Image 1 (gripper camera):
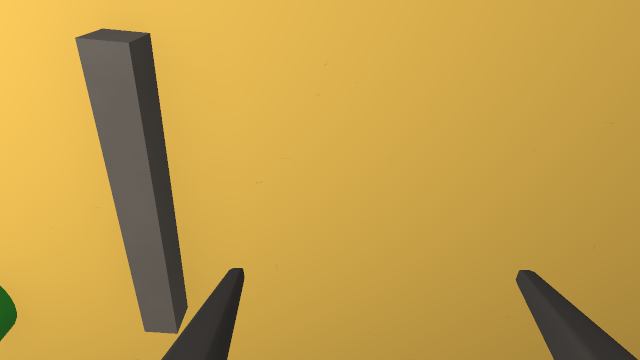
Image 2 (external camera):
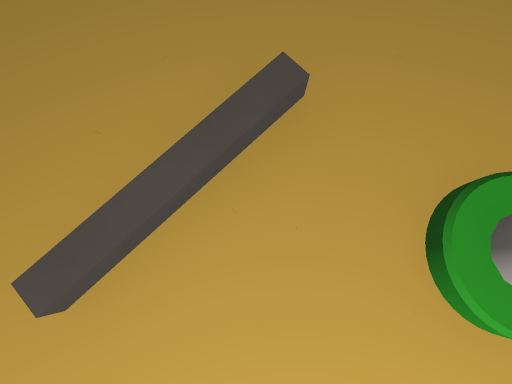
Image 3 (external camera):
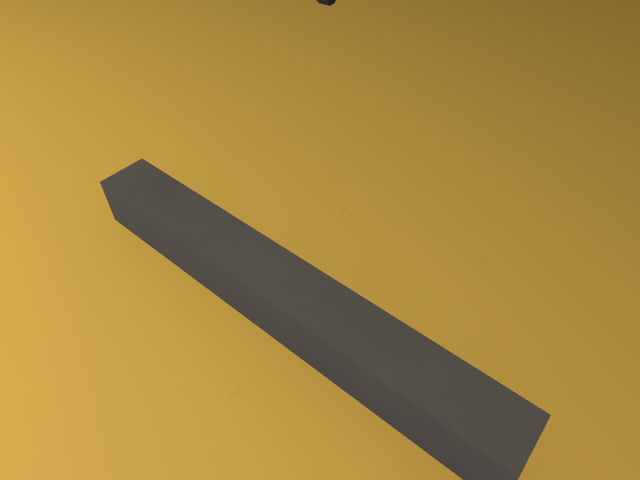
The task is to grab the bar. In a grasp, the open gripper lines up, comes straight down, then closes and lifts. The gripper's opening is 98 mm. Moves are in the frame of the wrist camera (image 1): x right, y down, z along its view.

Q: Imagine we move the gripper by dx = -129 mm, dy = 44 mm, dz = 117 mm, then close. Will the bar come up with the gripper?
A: Yes

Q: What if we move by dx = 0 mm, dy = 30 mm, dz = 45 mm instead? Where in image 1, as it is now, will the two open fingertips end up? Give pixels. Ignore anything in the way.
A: [262, 313] and [467, 315]

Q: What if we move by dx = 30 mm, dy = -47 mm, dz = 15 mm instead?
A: [326, 147] and [573, 147]

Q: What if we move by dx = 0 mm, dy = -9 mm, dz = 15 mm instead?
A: [251, 241] and [497, 242]

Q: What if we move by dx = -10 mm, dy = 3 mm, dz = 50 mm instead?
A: [244, 253] and [443, 255]

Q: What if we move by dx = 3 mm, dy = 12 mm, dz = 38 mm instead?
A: [267, 277] and [481, 279]

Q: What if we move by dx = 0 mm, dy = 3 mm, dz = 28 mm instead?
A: [257, 265] and [483, 266]

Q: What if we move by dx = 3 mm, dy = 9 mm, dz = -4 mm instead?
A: [251, 301] and [532, 303]
